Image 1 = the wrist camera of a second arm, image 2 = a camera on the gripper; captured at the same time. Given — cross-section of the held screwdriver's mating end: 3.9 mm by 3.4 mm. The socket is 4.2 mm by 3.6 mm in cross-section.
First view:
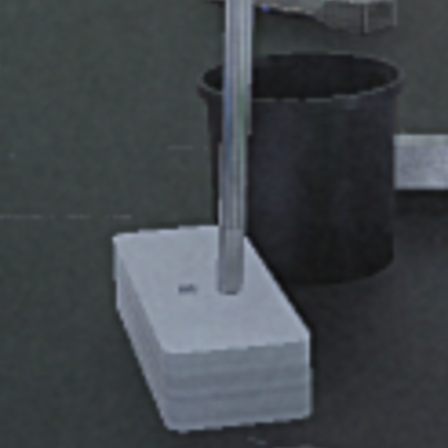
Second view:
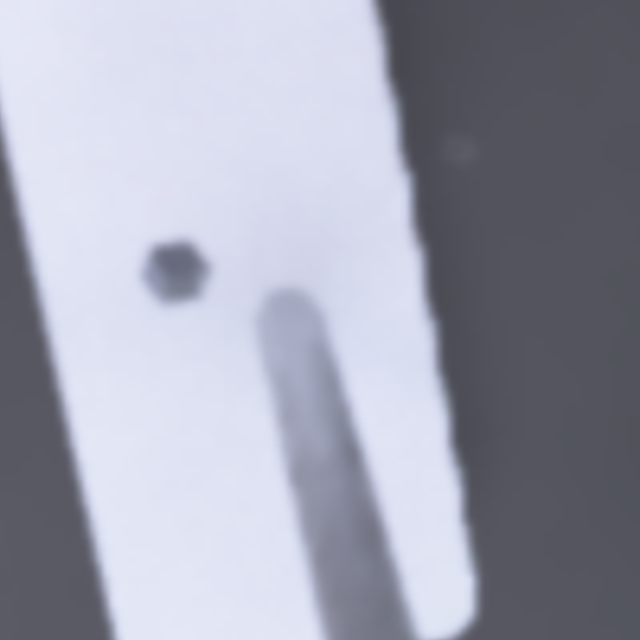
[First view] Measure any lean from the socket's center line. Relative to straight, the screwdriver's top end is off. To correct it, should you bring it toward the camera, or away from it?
toward
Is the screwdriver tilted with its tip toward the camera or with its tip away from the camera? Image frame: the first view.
It's tilted 5° with its tip toward the camera.
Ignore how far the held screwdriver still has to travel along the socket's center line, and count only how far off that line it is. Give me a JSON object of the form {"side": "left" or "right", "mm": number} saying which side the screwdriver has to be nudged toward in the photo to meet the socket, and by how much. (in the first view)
{"side": "left", "mm": 6.2}
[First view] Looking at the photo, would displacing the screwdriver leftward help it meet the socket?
Yes
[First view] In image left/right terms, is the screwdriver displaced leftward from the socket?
No
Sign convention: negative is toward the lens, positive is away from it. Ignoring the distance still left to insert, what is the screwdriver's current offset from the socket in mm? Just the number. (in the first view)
-2.6
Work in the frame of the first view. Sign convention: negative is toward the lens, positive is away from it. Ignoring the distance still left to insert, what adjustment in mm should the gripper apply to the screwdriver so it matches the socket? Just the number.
2.6
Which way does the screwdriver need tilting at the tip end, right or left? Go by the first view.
Right
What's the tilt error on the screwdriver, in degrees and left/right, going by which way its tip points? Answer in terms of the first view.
4° left
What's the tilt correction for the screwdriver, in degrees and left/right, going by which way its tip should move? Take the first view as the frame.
4° right
